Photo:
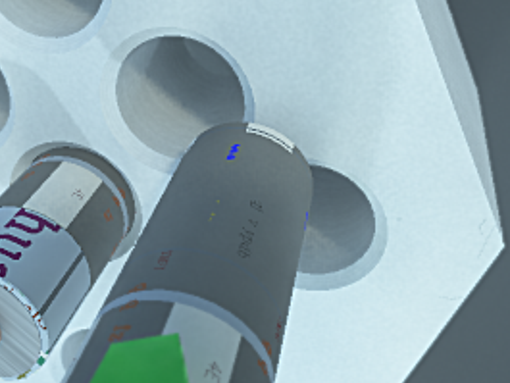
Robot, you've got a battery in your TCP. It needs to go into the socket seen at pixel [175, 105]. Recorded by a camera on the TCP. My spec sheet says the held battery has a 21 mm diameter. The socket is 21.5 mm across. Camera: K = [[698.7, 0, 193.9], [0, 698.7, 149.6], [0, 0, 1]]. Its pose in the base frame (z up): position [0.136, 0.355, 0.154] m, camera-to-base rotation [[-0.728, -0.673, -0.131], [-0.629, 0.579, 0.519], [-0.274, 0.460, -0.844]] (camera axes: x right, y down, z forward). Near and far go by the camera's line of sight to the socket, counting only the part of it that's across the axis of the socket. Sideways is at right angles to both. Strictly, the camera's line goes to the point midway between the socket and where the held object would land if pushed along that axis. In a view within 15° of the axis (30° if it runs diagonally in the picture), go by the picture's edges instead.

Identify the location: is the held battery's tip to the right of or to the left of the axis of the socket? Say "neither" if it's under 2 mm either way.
Right
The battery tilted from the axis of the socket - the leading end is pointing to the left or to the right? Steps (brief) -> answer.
Leading end at [245, 180]
30 mm back along its center line: [199, 309]
If it were straight, that would be at [193, 304]
The difference has a component of 7.5 px to the right
At about 8.33 px/mm, that's 7.5 / 8.33 = 0.9 mm
Its tail end leans asin(0.9 / 30) = 2° that way, so its leading end points to the left
Answer: Left
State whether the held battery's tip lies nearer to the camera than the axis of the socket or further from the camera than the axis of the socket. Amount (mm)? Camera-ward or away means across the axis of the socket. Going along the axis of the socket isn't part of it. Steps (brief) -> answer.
Leading end at [245, 180], socket at [175, 105]
Gap along the axis ≈ 2.2 mm
Pushed straight in, it lands at [248, 173]
Its miss has a component of 23.4 px further from the camera
Scale that way ≈ 5.45 px/mm
Offset = 23.4 / 5.45 = 4.3 mm
Answer: Further, 4.3 mm
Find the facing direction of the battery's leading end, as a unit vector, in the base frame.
[0.03, 0.00, -1.00]
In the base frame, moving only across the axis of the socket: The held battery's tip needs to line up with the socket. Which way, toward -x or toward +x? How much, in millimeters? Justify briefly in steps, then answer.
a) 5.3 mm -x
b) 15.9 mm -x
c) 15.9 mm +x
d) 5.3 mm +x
Move to the right ≈ -15.4 mm, along [-0.96, -0.27, 0.00]
Move further from the camera ≈ -4.3 mm, along [-0.27, 0.96, 0.00]
x: -15.4 × -0.96 + -4.3 × -0.27 = 15.9 mm
Answer: c
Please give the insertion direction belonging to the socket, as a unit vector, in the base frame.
[0.00, 0.00, -1.00]
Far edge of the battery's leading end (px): [217, 226]
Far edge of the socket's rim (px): [149, 155]
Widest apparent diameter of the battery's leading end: 134 px
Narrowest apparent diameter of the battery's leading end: 112 px
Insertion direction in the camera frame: [0.27, -0.46, 0.84]
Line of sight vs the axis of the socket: 30°
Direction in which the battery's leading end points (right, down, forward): [0.25, -0.48, 0.84]
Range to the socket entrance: 10.9 cm
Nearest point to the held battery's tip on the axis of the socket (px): [170, 111]
